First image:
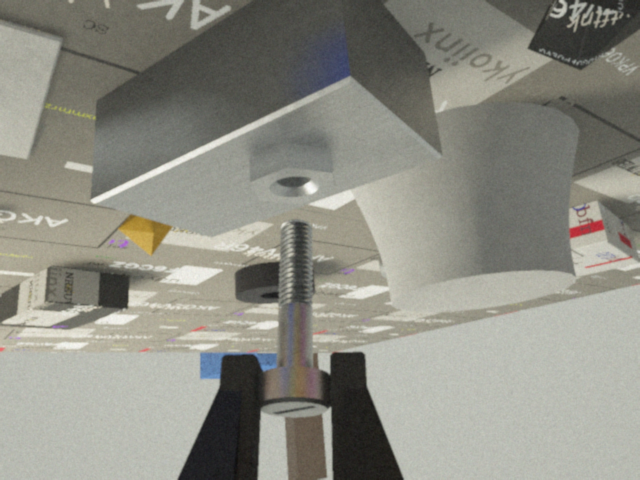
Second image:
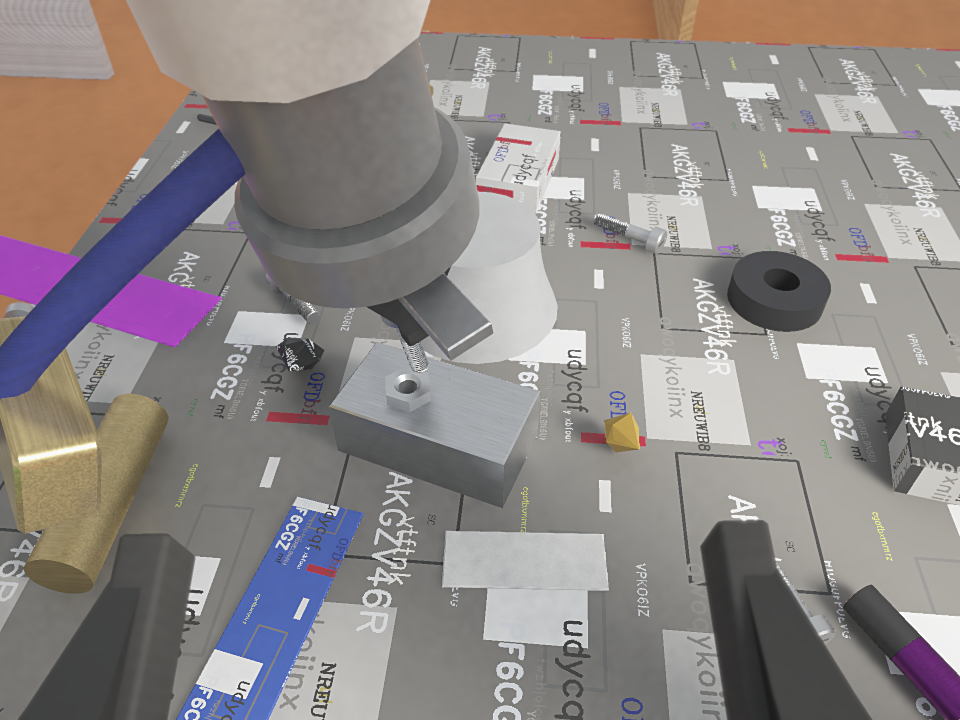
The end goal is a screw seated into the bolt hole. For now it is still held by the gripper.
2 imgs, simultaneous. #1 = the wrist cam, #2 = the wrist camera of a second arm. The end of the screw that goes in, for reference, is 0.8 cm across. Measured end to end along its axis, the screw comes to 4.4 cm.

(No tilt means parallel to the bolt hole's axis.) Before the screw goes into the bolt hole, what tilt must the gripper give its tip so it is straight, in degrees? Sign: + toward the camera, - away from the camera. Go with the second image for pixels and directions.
+8.7°
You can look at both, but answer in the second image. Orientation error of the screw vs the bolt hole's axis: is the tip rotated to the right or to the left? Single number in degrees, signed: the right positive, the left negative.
+9.3
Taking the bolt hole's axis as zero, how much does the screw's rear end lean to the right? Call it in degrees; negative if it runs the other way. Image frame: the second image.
-9.3
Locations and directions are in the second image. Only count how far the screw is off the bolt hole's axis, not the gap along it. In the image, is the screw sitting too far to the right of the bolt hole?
Yes
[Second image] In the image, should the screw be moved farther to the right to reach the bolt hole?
No
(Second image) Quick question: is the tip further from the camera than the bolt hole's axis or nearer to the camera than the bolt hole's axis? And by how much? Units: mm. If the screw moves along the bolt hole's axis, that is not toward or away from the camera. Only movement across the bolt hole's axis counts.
2.5 mm further
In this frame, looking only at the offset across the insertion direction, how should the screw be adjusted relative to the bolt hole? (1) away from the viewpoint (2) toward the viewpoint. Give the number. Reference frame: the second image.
2
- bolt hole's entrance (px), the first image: (294, 187)
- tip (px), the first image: (296, 227)
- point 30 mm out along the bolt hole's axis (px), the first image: (303, 311)
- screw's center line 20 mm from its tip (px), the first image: (295, 302)
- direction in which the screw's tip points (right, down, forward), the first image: [-0.01, -0.86, 0.50]
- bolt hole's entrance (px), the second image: (407, 383)
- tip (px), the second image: (419, 365)
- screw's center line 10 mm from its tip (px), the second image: (414, 352)
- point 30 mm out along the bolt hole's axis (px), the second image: (402, 333)
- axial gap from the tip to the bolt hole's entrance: 7.8 mm
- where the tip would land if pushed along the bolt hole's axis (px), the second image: (420, 378)
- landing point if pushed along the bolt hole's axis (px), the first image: (294, 197)
